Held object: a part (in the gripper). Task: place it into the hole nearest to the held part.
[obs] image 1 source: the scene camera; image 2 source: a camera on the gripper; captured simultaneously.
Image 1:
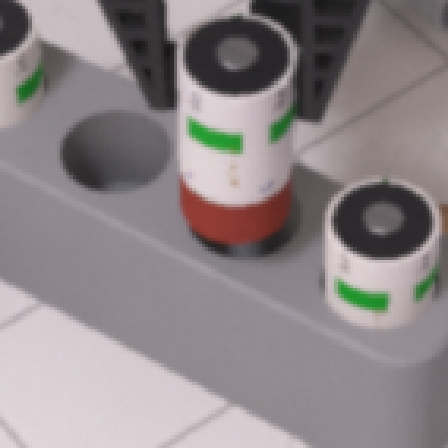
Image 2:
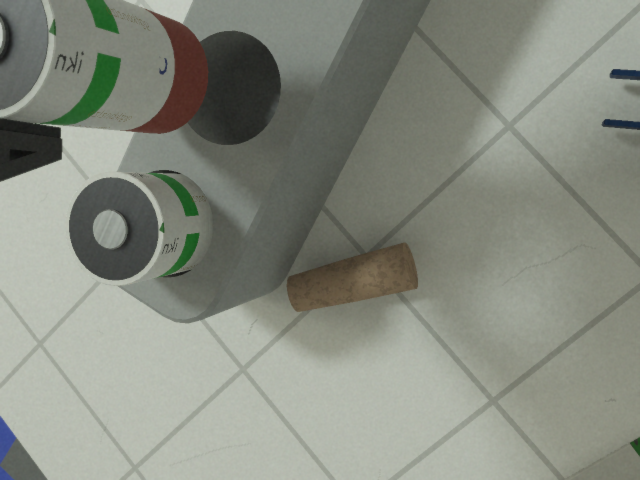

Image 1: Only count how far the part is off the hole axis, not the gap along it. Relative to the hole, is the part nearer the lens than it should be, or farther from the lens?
Nearer
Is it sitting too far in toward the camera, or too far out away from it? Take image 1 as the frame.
Too far in toward the camera
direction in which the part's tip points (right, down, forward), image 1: [0.01, 0.57, 0.82]
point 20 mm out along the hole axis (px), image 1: [243, 160]
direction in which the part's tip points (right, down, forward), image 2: [0.33, -0.10, 0.94]
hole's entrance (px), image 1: [244, 215]
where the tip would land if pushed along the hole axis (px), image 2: [192, 86]
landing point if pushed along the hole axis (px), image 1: [236, 245]
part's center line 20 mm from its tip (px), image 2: [103, 63]
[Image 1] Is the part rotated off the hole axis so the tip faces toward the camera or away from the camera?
away
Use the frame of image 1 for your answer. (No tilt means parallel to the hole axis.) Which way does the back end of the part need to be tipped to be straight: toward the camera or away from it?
The back end needs to be tipped away from the camera.
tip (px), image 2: [158, 76]
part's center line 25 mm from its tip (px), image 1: [236, 131]
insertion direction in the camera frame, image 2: [0.30, -0.07, 0.95]
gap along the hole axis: 0.0162 m
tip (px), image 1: [235, 201]
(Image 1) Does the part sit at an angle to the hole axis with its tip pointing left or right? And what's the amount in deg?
1° left
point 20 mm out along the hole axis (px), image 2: [188, 76]
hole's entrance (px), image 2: [228, 88]
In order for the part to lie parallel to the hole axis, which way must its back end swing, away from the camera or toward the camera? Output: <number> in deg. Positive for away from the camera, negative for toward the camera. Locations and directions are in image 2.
-1
